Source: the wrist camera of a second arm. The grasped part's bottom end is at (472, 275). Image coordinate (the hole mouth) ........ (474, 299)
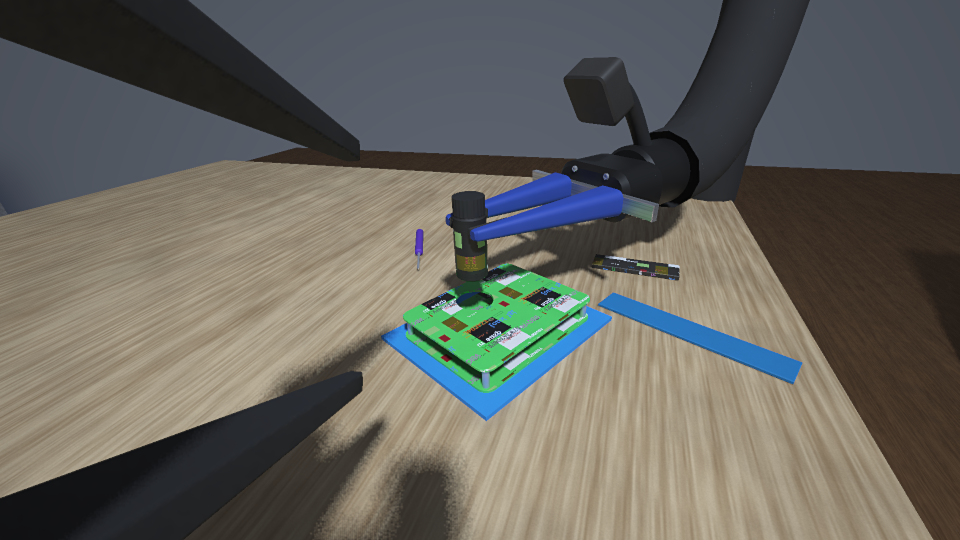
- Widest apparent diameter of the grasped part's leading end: 26 px
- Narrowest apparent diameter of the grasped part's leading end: 12 px
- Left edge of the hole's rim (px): (455, 300)
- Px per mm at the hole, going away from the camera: 0.7
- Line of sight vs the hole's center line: 58 degrees
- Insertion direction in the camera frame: [0.03, 0.88, 0.48]
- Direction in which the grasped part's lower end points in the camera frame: [0.03, 0.88, 0.48]
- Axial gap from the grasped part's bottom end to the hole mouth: 24.2 mm
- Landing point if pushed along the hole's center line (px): (473, 303)
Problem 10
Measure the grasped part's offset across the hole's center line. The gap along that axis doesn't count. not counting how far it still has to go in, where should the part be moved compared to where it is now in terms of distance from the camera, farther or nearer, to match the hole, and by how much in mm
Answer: farther, 5.0 mm
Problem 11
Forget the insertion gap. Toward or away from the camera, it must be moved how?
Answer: Away from the camera
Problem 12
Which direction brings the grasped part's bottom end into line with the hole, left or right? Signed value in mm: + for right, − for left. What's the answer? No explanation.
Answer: 0.9
